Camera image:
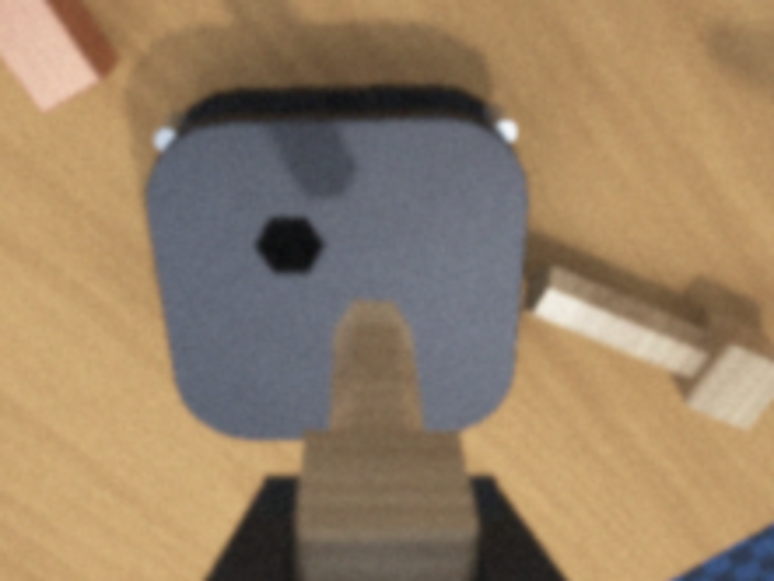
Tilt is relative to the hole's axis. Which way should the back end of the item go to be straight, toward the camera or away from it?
Away from the camera, by 4°.
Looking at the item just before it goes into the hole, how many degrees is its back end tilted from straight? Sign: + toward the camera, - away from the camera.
+4°
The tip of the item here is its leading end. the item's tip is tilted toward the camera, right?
no
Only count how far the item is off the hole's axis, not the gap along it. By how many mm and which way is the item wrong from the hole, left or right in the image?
17.8 mm right
